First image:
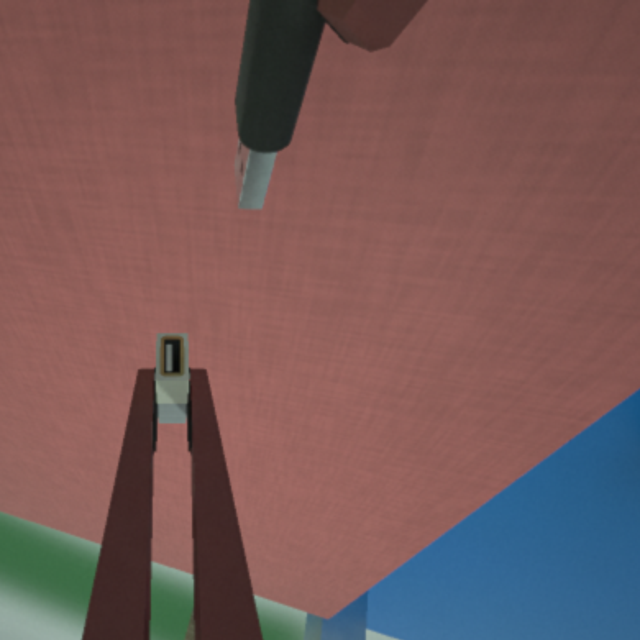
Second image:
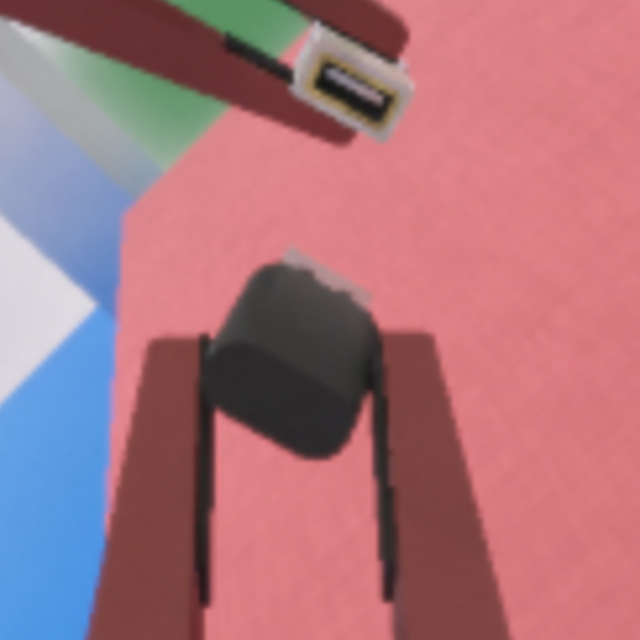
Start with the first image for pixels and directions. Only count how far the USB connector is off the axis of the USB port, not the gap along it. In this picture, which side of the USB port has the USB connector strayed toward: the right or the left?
It has strayed toward the right.

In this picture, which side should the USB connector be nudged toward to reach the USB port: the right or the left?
It should be nudged toward the left.

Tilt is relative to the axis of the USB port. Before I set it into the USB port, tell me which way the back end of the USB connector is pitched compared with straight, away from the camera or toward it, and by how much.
Toward the camera by 6°

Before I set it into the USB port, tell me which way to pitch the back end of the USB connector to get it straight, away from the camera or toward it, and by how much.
Away from the camera by 6°

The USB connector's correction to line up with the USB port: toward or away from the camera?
Toward

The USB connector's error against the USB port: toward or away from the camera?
Away

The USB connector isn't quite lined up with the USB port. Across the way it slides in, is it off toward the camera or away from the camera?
away

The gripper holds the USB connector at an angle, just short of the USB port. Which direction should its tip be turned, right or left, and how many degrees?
Right, 2 degrees

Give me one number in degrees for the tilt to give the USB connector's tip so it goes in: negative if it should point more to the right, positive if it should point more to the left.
-2°

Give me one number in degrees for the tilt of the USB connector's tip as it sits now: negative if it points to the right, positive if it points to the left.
+2°

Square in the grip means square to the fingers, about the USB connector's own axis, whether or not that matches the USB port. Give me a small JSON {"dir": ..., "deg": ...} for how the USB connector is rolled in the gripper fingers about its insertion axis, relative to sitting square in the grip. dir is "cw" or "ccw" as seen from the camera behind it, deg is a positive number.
{"dir": "cw", "deg": 30}

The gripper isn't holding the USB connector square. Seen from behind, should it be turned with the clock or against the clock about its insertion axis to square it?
It should be turned against the clock.
